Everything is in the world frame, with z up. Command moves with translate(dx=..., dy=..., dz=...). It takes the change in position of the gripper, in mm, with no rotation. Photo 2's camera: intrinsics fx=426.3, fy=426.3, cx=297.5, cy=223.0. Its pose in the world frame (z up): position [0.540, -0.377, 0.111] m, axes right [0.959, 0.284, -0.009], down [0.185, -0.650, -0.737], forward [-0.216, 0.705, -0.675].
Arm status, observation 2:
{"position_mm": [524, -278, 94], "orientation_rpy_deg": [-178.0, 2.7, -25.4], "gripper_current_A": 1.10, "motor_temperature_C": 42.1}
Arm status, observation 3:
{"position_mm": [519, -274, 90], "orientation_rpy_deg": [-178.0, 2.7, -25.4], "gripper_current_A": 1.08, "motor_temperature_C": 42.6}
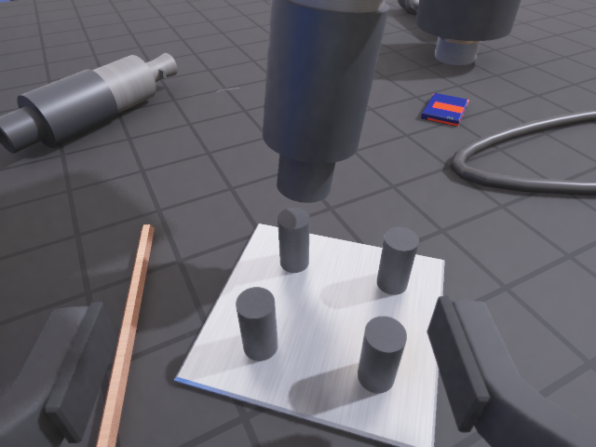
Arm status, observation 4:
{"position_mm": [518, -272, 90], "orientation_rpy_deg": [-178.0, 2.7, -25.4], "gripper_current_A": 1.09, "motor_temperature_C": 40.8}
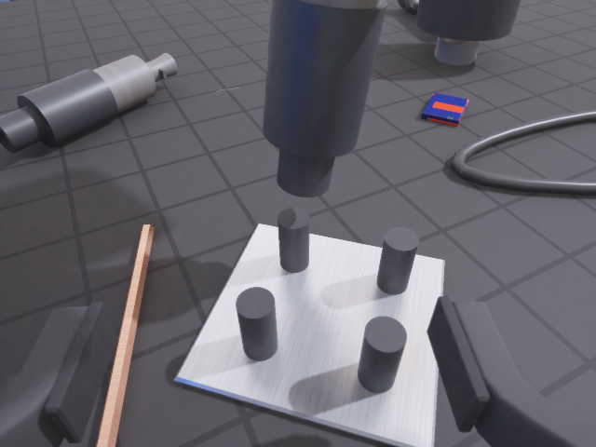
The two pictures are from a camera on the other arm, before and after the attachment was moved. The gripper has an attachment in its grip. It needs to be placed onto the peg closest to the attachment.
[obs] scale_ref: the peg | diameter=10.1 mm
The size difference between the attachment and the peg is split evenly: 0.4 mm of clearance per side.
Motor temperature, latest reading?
40.8 C
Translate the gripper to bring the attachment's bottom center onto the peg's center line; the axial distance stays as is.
translate(dx=-2, dy=-4, dz=0)
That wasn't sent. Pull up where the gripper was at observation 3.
[519, -274, 90]
